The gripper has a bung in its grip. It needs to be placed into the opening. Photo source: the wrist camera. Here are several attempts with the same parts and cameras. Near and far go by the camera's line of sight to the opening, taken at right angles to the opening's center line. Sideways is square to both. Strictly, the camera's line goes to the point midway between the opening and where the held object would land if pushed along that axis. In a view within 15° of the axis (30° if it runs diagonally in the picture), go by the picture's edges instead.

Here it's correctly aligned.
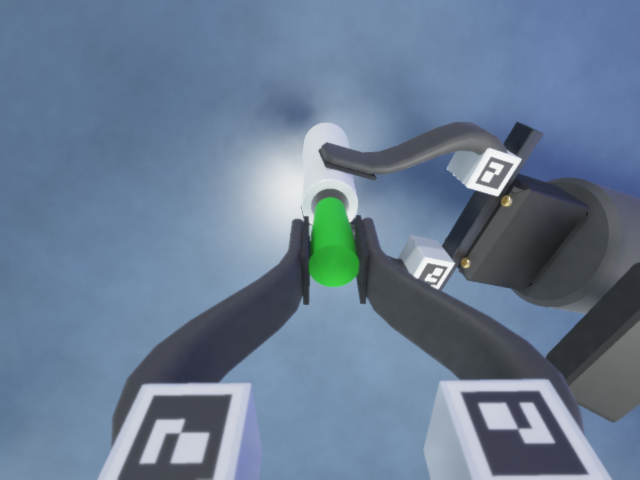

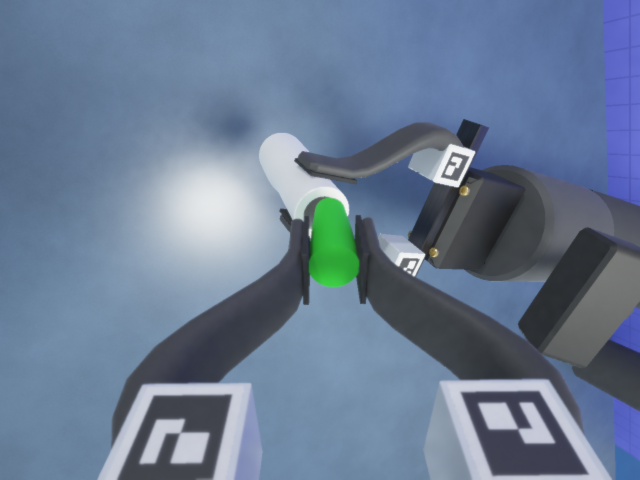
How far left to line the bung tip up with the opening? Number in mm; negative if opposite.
3.0
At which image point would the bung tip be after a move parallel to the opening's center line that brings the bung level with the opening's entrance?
[328, 209]

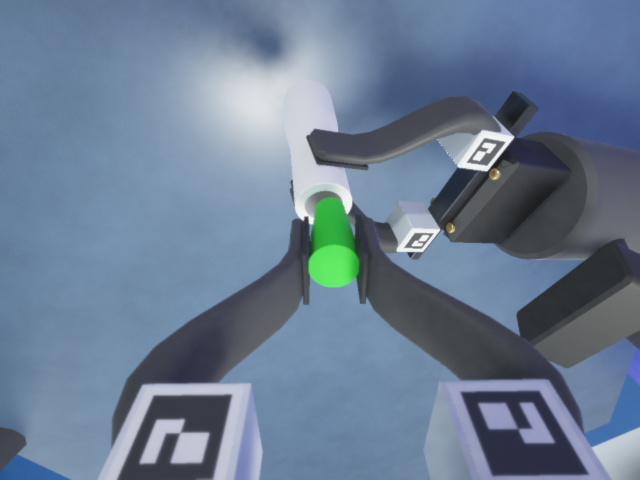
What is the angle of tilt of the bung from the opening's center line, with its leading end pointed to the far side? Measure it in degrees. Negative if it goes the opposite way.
17
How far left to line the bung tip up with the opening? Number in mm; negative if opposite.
2.0
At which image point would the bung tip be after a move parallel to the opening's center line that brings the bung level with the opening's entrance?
[329, 205]

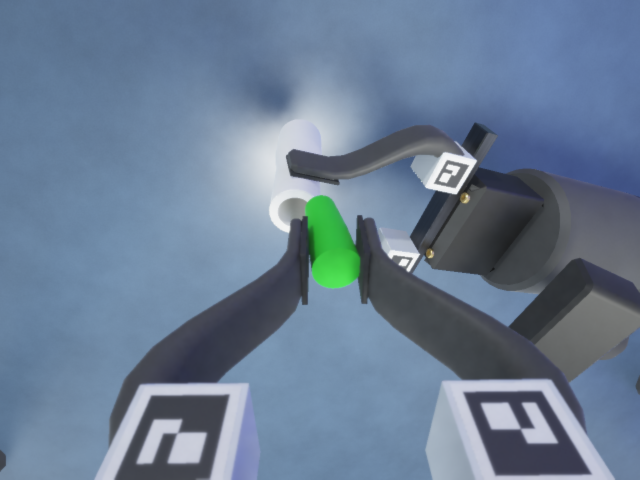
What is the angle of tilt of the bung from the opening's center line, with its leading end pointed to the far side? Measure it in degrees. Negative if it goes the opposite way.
3
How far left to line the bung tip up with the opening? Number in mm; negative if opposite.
9.3
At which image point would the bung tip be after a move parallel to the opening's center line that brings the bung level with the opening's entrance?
[319, 191]

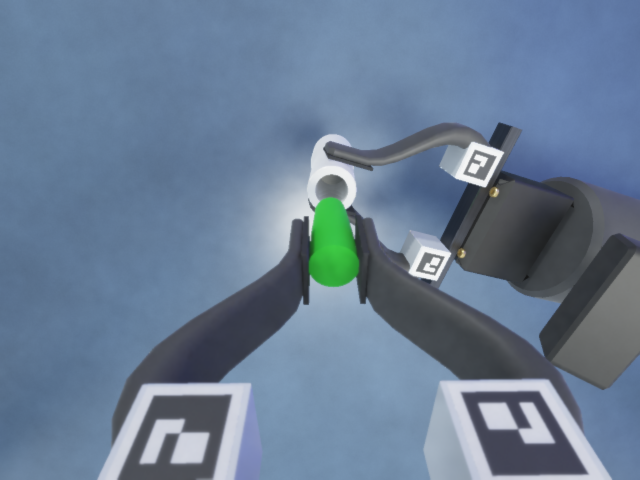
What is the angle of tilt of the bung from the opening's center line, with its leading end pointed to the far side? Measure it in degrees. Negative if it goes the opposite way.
-7
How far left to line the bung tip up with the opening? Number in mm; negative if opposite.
-0.3
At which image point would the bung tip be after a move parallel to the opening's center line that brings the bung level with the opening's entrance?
[331, 190]

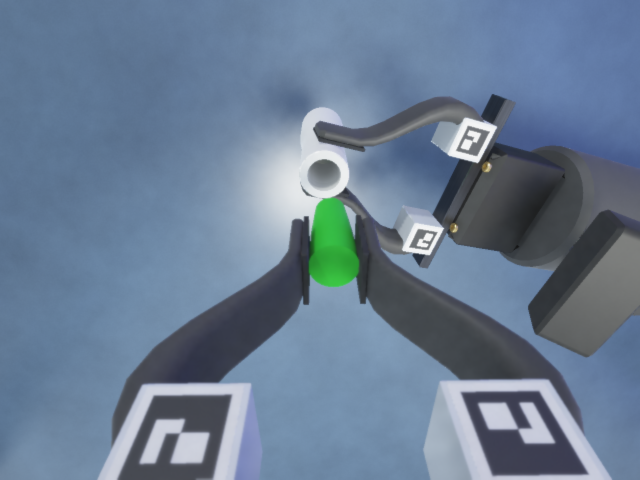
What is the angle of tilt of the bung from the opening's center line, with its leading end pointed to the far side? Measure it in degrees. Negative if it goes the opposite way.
0
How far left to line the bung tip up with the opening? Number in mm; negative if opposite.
1.6
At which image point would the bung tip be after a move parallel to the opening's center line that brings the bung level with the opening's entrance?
[328, 182]

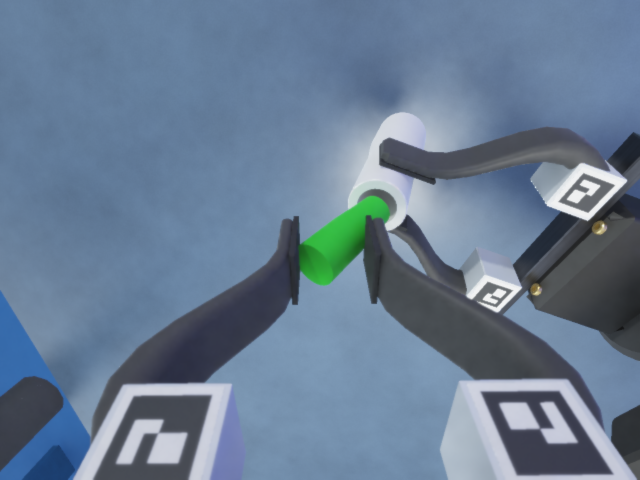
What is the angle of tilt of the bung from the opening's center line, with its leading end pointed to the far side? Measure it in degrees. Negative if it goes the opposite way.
-9
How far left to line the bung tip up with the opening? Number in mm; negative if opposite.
0.1
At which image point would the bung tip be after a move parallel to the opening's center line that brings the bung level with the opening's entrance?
[376, 207]

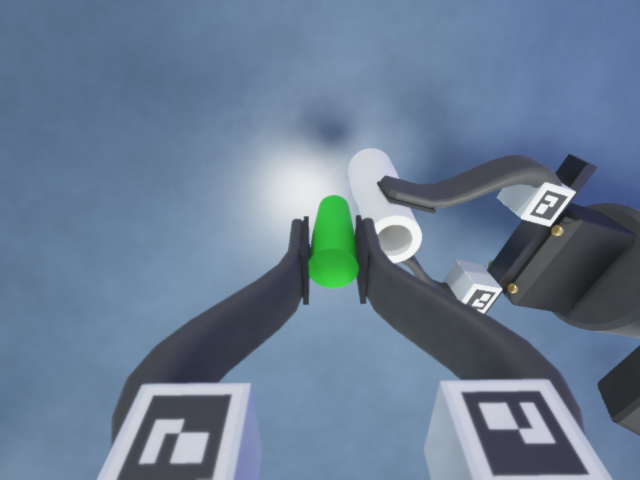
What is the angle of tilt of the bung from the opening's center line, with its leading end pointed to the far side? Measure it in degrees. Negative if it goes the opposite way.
-2
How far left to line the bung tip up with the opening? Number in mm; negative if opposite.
-18.8
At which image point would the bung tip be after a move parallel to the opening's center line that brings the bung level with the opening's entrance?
[333, 207]
